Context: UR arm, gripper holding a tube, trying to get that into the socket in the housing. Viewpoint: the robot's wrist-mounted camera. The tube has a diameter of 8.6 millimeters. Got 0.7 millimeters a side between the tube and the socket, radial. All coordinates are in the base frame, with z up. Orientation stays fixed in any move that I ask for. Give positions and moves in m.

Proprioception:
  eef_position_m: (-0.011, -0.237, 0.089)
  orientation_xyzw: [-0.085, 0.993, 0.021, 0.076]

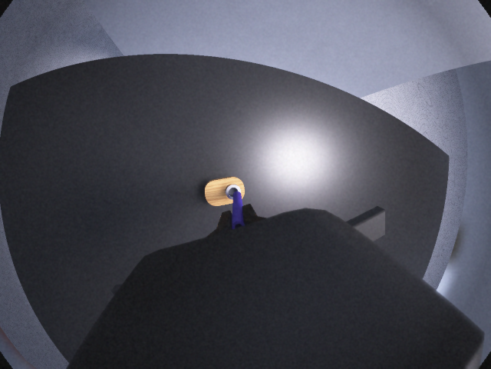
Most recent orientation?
[-0.085, 0.993, 0.021, 0.076]
